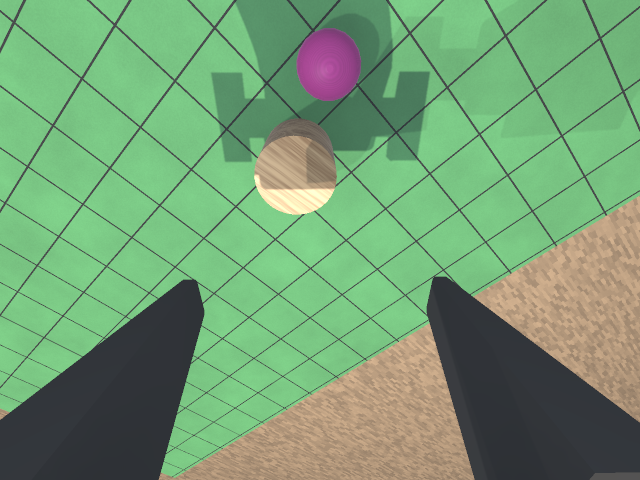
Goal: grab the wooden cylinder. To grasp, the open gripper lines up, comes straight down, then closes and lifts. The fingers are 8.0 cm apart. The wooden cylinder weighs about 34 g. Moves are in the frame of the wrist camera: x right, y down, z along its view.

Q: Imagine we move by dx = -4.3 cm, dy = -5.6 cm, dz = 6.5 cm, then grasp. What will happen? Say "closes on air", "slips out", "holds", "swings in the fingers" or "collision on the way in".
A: collision on the way in

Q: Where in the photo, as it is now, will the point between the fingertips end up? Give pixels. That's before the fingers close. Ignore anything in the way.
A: [238, 172]

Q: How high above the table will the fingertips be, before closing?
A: 2.9 cm
